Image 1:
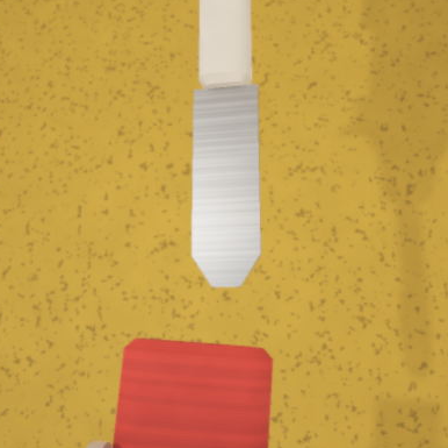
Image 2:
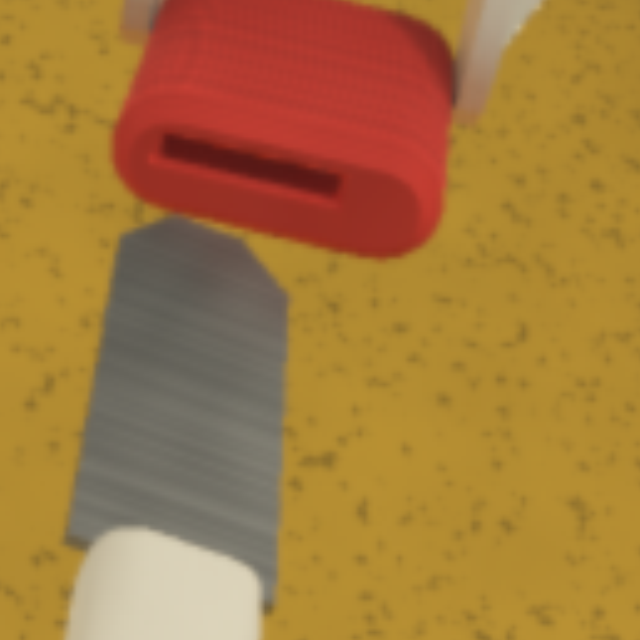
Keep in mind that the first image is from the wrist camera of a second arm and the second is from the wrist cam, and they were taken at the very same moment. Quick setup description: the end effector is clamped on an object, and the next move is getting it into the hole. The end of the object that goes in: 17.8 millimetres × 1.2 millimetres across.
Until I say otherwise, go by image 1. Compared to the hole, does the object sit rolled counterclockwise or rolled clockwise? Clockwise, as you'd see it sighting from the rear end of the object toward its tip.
Clockwise

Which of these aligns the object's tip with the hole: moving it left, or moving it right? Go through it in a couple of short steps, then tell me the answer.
Tip at [226, 286], hole at [211, 344]
Gap along the axis ≈ 14.3 mm
Pushed straight in, it lands at [222, 345]
Its miss has a component of 10.6 px right
Scale that way ≈ 4.07 px/mm
Offset = 10.6 / 4.07 = 2.6 mm
Answer: Left

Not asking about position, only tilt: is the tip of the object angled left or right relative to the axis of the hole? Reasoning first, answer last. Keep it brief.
Tip at [226, 286]
50 mm back along its center line: [225, 102]
If it were straight, that would be at [240, 102]
The difference has a component of 14.6 px left
At about 3.66 px/mm, that's 14.6 / 3.66 = 4.0 mm
Its rear end leans asin(4.0 / 50) = 5° that way, so its tip points right
Answer: Right
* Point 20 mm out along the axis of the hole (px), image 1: [217, 263]
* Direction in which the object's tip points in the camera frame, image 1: [0.00, 0.98, -0.21]
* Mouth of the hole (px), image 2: [249, 169]
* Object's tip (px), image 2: [208, 229]
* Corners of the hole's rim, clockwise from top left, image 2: [163, 136], [340, 179], [334, 201], [159, 159]
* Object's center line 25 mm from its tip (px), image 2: [192, 368]
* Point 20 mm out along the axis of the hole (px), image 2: [226, 262]
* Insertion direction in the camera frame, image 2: [0.11, -0.51, 0.85]
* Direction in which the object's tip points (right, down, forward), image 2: [0.03, -0.53, 0.85]
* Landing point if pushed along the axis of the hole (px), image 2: [225, 164]
